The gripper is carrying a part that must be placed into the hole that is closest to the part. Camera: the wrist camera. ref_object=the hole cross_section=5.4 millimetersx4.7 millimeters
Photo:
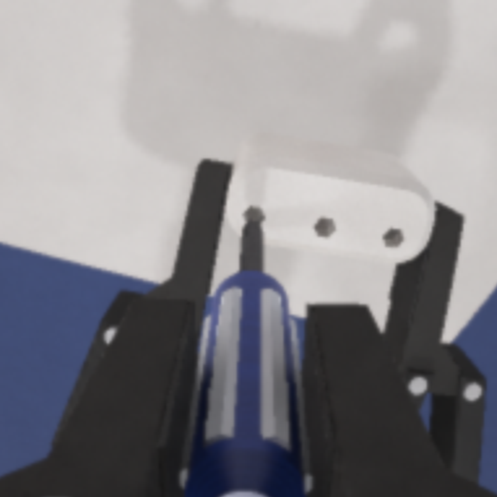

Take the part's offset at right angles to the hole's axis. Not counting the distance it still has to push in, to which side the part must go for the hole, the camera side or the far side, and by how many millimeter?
To the camera side, 1.1 mm.

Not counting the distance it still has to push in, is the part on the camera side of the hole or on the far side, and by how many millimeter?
On the far side, 1.1 mm.

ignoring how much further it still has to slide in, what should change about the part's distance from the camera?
make it closer
